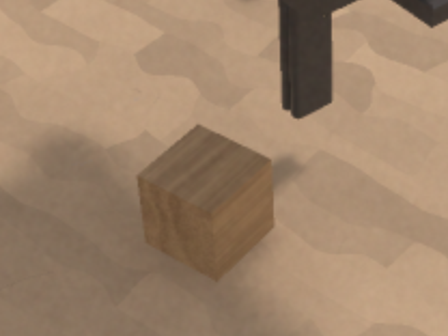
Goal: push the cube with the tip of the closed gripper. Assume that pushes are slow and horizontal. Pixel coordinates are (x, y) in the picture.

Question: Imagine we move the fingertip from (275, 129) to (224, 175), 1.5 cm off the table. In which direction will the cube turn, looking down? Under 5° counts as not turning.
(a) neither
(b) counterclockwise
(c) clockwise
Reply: a
